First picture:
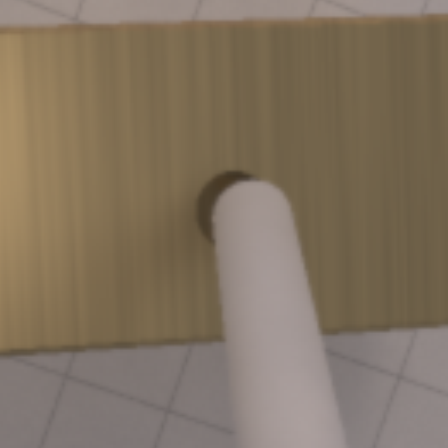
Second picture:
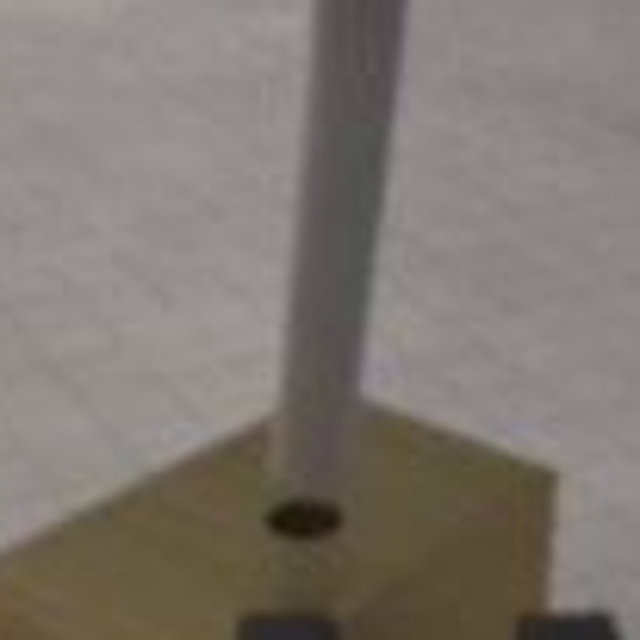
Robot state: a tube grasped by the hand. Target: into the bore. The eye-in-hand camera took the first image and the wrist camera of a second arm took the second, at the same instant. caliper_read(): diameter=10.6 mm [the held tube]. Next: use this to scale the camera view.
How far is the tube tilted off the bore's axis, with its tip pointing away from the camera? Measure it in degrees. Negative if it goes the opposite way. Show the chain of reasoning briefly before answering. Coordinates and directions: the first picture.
Tip at (252, 218)
50 mm back along its center line: (277, 368)
If it were straight, that would be at (378, 236)
The difference has a component of 71.7 px closer to the camera
At about 8.92 px/mm, that's 71.7 / 8.92 = 8.0 mm
Its tail end leans asin(8.0 / 50) = 9° that way, so its tip points farther from the camera
So: 9

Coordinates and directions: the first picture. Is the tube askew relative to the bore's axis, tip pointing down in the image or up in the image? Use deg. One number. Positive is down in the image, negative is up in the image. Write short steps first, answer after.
Tip at (252, 218)
50 mm back along its center line: (277, 368)
If it were straight, that would be at (378, 236)
The difference has a component of 145.2 px down in the image
At about 9.35 px/mm, that's 145.2 / 9.35 = 15.5 mm
Its tail end leans asin(15.5 / 50) = 18° that way, so its tip points up in the image
So: -18
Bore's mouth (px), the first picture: (234, 210)
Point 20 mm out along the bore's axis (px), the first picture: (274, 216)
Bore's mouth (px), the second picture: (305, 519)
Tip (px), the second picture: (310, 467)
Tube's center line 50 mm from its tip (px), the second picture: (340, 181)
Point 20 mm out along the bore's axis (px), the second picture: (305, 389)
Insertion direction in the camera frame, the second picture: [0.01, 0.90, 0.43]
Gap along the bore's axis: 8.3 mm
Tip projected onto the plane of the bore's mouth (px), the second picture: (310, 520)
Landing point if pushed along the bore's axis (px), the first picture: (236, 215)

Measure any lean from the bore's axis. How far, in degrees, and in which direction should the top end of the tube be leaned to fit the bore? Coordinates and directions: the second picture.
4° to the left

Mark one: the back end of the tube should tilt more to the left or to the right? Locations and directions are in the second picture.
left
